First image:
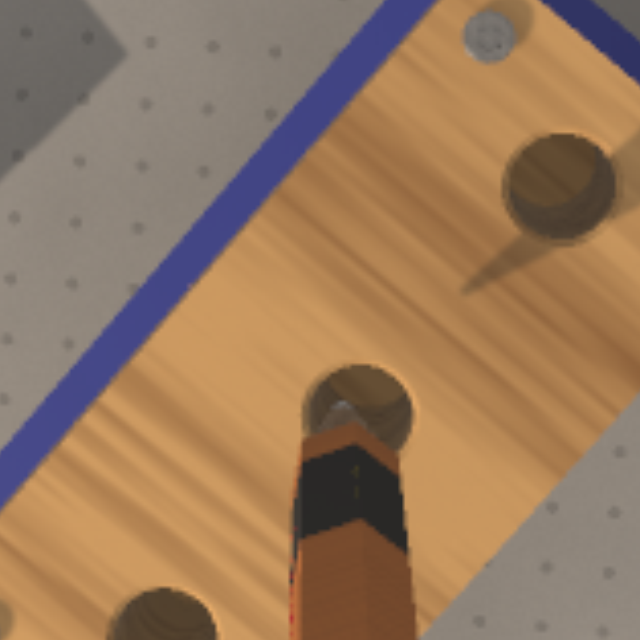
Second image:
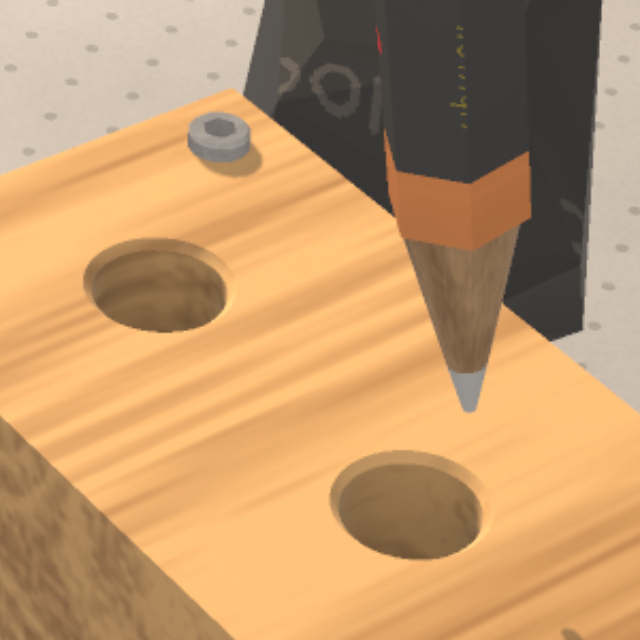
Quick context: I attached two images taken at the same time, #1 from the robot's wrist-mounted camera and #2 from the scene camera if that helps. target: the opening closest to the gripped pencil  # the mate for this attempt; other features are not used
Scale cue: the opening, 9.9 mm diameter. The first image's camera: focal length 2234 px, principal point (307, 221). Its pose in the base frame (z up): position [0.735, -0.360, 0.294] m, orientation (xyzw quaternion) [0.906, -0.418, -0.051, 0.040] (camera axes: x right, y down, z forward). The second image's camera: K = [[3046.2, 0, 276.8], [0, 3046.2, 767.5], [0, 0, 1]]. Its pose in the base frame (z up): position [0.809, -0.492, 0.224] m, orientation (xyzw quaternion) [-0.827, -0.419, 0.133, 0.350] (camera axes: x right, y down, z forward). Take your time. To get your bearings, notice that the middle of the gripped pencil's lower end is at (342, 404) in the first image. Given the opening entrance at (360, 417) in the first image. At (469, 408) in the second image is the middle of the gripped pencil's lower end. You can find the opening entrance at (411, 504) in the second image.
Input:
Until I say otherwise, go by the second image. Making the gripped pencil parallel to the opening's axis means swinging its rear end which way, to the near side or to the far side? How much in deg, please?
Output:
3 degrees to the far side

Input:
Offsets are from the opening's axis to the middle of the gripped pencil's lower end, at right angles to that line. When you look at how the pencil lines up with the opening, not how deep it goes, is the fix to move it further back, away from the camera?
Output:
No

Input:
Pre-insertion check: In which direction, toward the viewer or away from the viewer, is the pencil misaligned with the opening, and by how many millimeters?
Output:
Away from the viewer, 1.2 mm
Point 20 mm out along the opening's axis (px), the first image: (352, 465)
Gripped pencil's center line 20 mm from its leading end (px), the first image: (345, 488)
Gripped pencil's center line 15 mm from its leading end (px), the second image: (460, 225)
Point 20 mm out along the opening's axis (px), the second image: (445, 264)
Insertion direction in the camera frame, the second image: [-0.07, 0.69, 0.72]
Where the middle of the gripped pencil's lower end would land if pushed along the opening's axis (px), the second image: (455, 498)
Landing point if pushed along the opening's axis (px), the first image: (345, 388)

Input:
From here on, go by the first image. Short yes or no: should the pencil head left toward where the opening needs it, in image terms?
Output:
No

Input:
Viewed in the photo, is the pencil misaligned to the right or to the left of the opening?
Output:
Left

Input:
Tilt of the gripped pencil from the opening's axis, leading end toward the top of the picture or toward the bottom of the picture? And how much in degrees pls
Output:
9 degrees up

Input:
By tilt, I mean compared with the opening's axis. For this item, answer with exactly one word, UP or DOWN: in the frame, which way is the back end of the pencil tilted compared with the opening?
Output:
DOWN
